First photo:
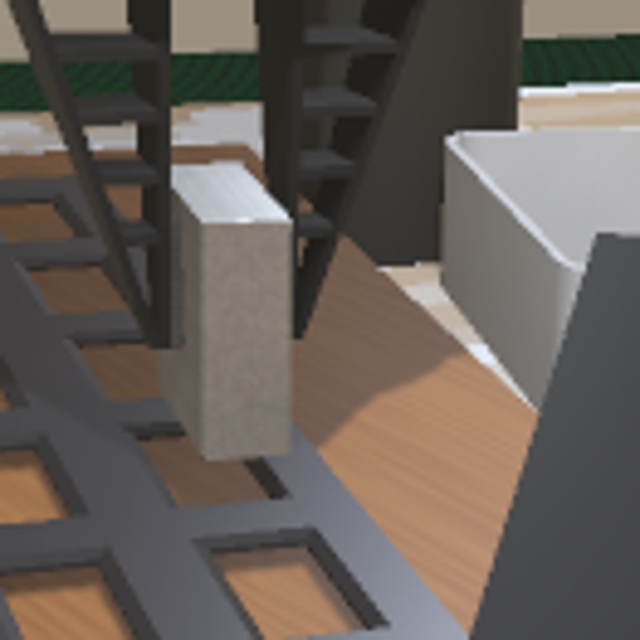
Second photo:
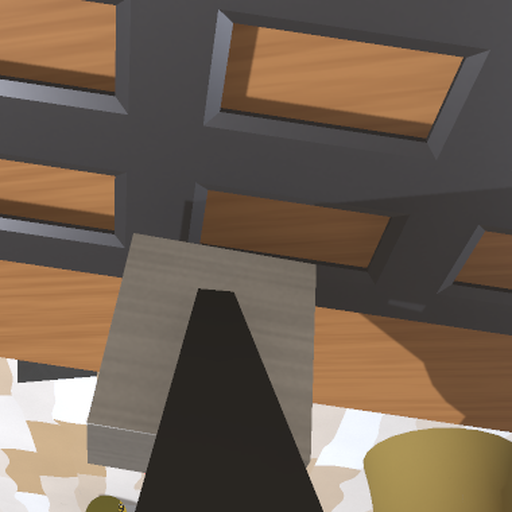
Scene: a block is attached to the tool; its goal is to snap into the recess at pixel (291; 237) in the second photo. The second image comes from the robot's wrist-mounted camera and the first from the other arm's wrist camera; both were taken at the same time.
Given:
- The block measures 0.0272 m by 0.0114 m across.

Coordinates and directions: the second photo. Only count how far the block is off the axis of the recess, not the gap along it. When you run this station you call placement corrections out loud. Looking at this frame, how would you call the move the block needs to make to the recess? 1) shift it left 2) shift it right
2
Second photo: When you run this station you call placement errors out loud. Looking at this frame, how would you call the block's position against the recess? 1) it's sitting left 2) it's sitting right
1
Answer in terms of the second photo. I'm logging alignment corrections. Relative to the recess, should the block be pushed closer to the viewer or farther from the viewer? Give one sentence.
It should be pushed farther from the viewer.
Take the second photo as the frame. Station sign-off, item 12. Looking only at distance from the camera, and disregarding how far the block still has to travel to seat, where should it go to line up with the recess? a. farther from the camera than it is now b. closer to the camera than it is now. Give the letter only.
a
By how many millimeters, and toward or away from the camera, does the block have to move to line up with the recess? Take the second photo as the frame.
1.0 mm away from the camera.
